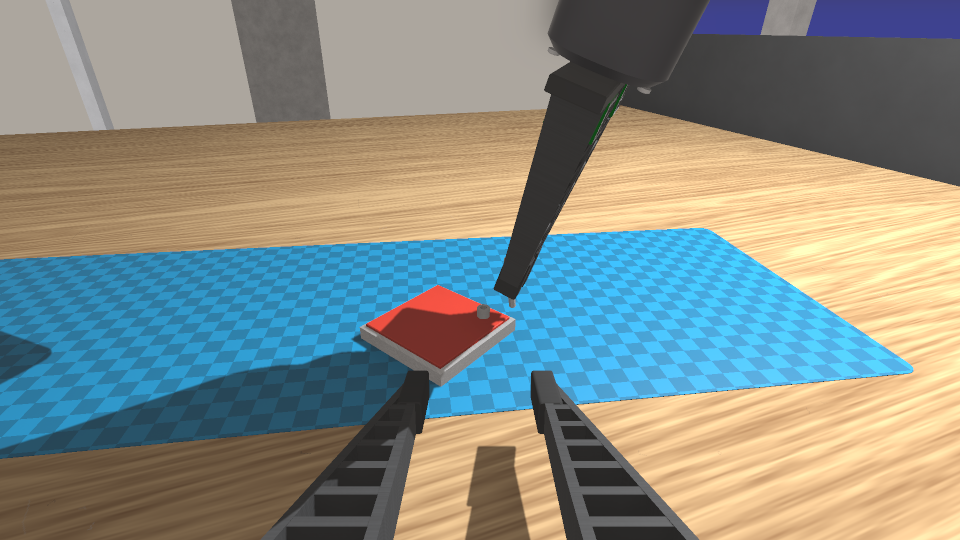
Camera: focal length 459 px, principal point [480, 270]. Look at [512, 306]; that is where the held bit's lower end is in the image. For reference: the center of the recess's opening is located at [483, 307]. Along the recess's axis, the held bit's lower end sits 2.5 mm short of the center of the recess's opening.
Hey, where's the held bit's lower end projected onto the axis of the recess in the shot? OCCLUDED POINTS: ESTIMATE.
[483, 303]

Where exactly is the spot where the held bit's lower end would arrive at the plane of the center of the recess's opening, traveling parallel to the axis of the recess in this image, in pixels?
[512, 310]

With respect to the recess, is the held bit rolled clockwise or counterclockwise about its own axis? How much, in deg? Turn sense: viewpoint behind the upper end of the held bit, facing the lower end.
Unclear from this view: probably between 7° counterclockwise and 71° counterclockwise. A closer look or another angle would help.

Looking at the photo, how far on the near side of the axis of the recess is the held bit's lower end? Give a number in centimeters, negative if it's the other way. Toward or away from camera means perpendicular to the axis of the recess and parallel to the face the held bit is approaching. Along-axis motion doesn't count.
0.16

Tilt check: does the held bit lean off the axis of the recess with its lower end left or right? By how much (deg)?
Unclear from this view: somewhere between 3° right and 38° right. A closer look or another angle would help.

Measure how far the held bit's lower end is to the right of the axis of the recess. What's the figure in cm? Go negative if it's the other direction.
1.70

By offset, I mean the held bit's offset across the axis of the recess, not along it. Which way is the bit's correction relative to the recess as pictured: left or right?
Left

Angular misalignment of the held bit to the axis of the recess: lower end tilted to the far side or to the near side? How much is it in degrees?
Hard to tell from this view: somewhere between 14° to the near side and 27° to the far side. A closer look or another angle would help.
